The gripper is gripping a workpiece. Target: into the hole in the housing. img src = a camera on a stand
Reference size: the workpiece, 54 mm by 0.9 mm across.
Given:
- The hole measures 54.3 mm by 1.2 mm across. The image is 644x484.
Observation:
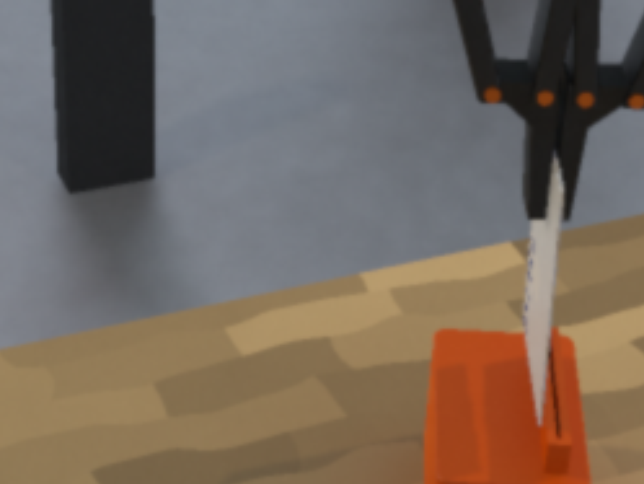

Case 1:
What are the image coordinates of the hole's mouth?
(553,383)
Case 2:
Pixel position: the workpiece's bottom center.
(531,371)
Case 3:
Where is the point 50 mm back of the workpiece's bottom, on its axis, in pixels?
(543,243)
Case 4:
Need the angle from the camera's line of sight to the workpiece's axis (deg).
52 degrees
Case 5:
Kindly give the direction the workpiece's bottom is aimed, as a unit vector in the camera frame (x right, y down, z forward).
[-0.03, 0.82, 0.57]
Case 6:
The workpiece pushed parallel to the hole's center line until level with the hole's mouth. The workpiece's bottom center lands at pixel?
(531,373)
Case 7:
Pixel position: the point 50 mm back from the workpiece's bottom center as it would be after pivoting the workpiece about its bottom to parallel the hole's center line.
(548,242)
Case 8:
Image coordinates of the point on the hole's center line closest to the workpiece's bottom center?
(553,382)
